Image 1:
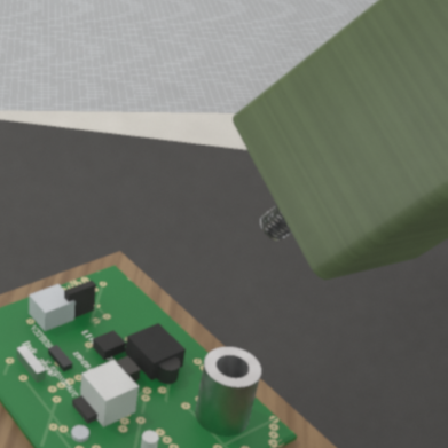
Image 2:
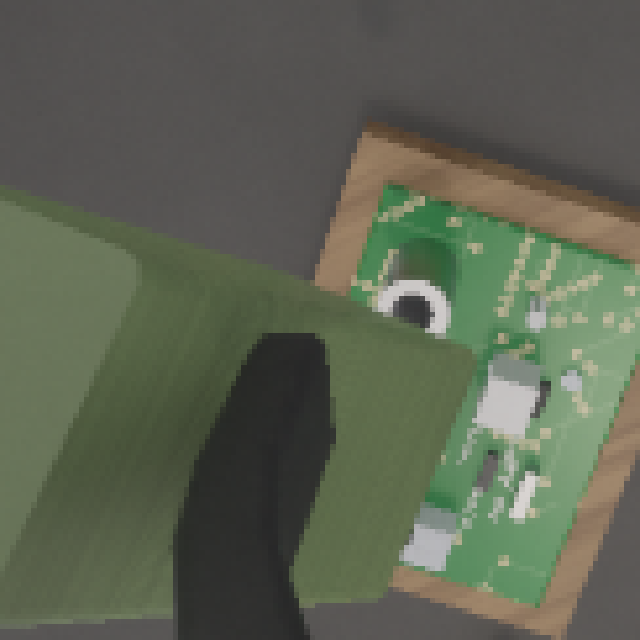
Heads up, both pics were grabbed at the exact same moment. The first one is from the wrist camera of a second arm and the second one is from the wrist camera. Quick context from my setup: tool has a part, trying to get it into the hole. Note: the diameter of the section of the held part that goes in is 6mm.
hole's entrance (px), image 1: (232, 366)
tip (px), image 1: (271, 228)
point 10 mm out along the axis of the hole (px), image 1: (240, 332)
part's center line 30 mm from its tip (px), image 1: (398, 138)
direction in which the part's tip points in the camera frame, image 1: [-0.48, 0.46, 0.74]
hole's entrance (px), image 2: (412, 313)
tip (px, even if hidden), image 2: (348, 431)
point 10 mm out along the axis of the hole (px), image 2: (403, 344)
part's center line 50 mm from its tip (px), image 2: (229, 416)
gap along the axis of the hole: 34.1 mm
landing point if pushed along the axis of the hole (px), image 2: (387, 313)
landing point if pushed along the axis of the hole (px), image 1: (241, 355)
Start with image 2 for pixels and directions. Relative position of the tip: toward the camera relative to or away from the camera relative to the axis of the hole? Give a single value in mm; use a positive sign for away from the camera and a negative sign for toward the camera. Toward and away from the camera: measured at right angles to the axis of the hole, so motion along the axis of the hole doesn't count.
1.3
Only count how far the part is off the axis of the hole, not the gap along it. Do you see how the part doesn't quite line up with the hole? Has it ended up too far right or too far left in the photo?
It's ended up too far left.
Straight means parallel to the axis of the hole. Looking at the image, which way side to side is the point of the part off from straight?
Right
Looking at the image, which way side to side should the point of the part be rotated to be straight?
Left
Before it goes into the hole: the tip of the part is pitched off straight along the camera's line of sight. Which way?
Away from the lens
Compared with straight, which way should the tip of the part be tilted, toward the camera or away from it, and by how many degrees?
Toward the camera, 32°
